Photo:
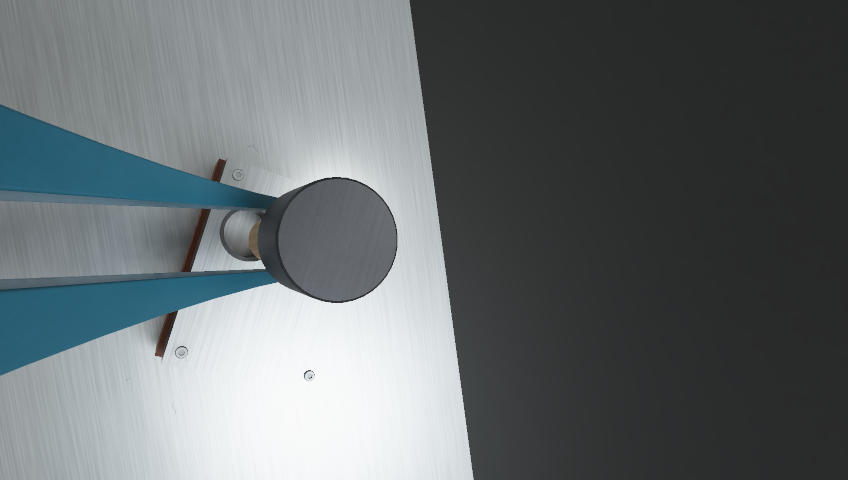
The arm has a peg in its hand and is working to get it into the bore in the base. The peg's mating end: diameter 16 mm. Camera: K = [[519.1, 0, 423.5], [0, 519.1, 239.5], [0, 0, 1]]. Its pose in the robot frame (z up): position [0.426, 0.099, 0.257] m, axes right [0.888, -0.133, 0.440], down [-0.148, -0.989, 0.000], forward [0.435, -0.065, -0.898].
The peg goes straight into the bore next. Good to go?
No. Shift the peg 4 mm to the left and 3 mm toward the top of the picture. Then guide it straight in.

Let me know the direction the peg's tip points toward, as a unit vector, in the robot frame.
[0.00, 0.00, -1.00]

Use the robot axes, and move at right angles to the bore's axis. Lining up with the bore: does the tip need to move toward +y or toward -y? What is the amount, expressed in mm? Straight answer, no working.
+y, 3 mm

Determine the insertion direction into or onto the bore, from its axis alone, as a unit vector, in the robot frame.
[0.00, 0.00, -1.00]

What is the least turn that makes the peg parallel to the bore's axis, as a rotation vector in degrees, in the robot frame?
[0, 0, 0]
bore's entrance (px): (250, 232)
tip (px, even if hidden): (270, 240)
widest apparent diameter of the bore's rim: 51 px
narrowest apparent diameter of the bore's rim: 49 px
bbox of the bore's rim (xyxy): [224, 208, 275, 257]
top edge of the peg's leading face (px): (270, 223)
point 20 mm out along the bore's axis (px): (258, 232)
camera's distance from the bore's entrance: 21.7 cm

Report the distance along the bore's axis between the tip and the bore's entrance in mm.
Hard to tell when looking along the axis: probably 9 to 31 mm. A side view would help.
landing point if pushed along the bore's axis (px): (260, 240)
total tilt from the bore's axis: 0 deg
